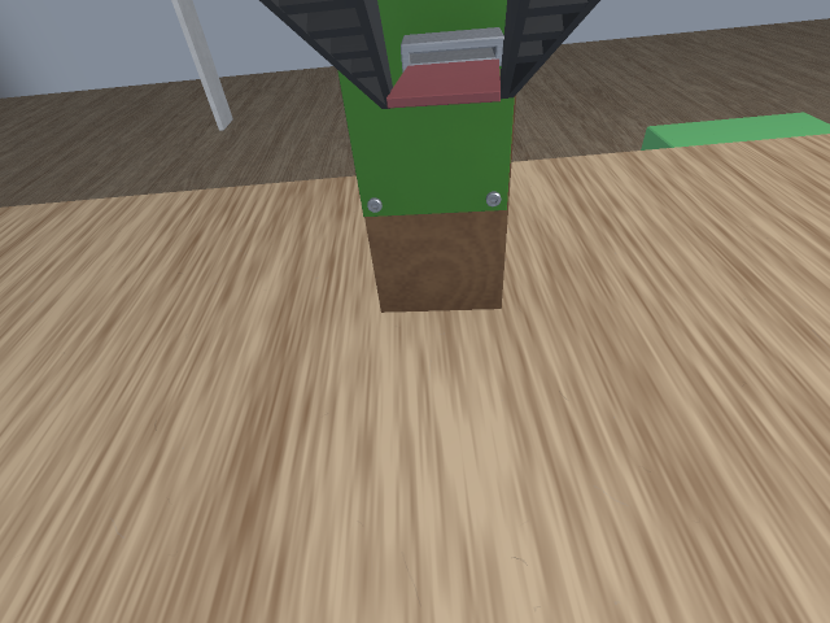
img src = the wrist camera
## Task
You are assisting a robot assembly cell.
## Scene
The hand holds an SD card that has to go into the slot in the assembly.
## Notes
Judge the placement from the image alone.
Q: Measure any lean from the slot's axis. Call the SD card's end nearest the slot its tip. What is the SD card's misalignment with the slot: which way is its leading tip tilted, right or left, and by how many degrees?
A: Right, 5 degrees

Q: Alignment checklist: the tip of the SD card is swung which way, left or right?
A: right

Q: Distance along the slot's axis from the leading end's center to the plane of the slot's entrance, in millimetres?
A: Can't tell exactly from nearly end-on: roughly 2 to 17 mm. A look from the side would help.

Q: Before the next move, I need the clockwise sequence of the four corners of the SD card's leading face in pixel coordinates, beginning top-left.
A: x=407, y=65, x=499, y=58, x=498, y=67, x=408, y=74

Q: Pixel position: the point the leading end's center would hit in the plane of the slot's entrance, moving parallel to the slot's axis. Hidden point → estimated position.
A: x=451, y=55

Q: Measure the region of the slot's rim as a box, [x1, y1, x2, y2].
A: [409, 47, 496, 64]

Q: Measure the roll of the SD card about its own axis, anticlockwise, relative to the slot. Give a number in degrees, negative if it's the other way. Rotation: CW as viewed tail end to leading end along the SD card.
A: 1

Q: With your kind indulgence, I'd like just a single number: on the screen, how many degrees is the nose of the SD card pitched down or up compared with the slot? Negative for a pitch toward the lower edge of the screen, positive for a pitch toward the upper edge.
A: -2°

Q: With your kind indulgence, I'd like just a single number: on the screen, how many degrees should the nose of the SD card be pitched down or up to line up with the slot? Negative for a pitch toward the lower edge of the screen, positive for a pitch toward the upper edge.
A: +2°

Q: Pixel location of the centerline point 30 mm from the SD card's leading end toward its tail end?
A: x=443, y=97

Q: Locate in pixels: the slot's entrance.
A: x=452, y=55

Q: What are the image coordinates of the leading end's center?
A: x=452, y=66

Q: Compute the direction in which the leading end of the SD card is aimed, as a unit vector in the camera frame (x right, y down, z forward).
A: [0.13, -0.64, 0.76]
